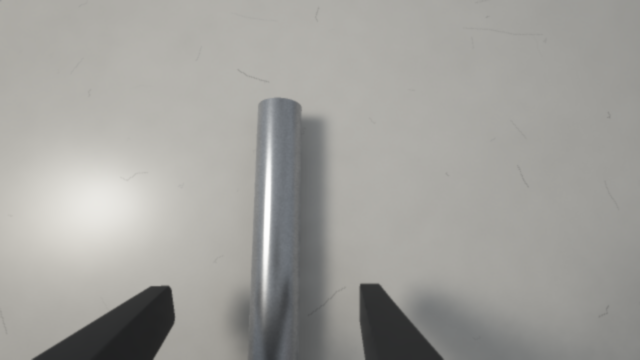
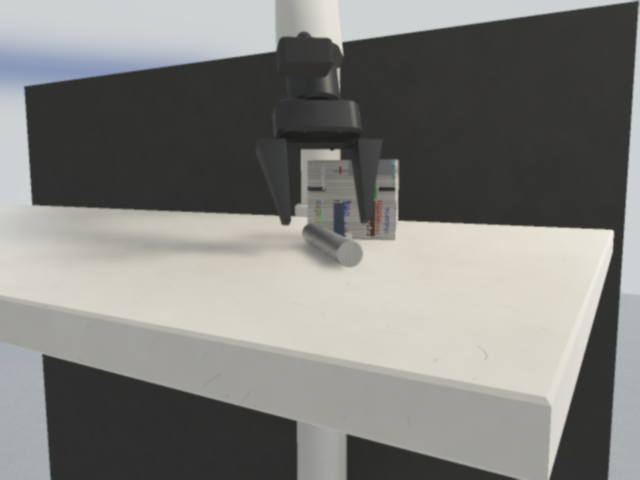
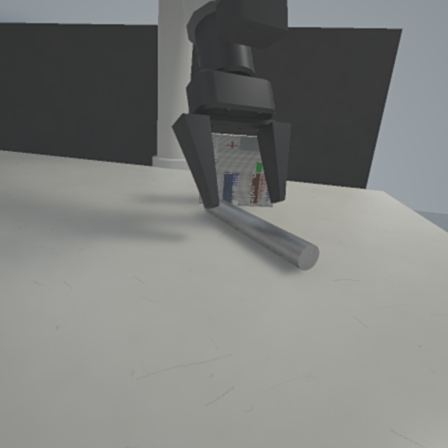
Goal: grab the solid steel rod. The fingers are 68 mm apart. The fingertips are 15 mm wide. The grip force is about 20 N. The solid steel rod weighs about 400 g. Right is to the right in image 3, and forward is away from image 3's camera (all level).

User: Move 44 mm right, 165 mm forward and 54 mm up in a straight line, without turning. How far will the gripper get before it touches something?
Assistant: About 54 mm
